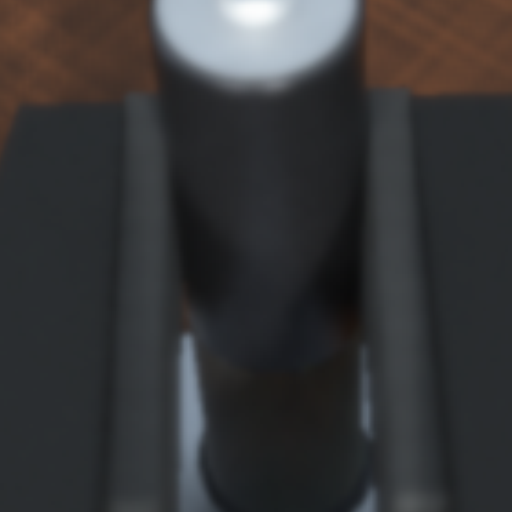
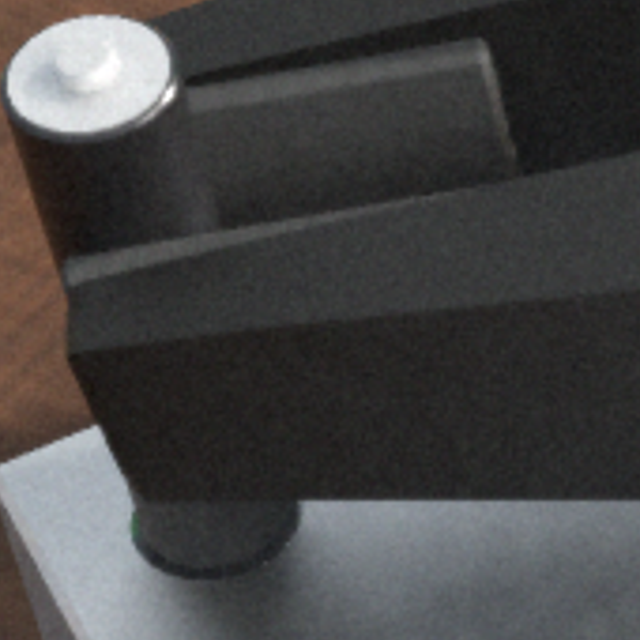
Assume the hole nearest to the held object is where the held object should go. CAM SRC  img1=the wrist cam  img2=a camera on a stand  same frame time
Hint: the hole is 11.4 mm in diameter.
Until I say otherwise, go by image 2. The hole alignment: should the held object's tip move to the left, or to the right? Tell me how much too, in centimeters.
0.00 cm
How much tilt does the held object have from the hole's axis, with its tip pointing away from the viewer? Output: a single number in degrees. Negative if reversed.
6
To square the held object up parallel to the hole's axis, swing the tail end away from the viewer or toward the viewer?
Away
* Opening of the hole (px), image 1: (286, 459)
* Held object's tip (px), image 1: (286, 454)
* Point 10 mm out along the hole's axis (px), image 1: (298, 381)
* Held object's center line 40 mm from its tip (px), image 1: (259, 57)
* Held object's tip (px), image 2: (215, 510)
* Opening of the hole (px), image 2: (216, 515)
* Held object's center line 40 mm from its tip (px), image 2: (101, 119)
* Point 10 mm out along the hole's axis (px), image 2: (192, 418)
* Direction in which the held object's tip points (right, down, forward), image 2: [0.01, 0.62, 0.79]
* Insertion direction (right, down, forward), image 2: [0.03, 0.70, 0.72]
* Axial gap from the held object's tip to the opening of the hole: 0.06 cm
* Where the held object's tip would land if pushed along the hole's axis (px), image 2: (216, 516)
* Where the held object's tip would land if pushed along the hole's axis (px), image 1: (285, 459)
